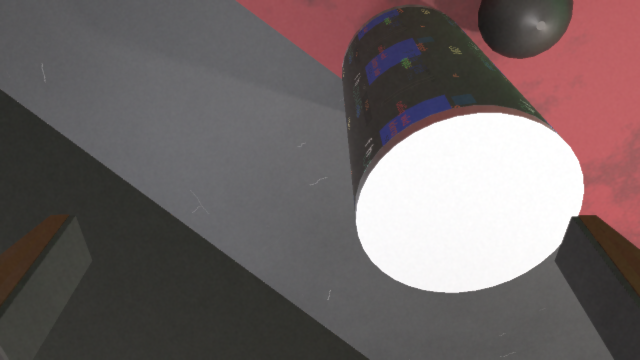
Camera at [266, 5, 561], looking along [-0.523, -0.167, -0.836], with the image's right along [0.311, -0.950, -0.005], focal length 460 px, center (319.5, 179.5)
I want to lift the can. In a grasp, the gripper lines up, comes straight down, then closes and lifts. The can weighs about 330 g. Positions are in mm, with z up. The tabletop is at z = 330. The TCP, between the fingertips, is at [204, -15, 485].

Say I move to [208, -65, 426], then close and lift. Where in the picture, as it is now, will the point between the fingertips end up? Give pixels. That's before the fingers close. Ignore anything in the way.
[467, 151]

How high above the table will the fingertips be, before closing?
96 mm

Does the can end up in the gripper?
Yes.

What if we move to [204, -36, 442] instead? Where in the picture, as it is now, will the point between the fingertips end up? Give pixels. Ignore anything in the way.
[387, 161]

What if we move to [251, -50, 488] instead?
[606, 99]

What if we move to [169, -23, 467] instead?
[310, 290]

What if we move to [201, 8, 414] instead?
[256, 92]
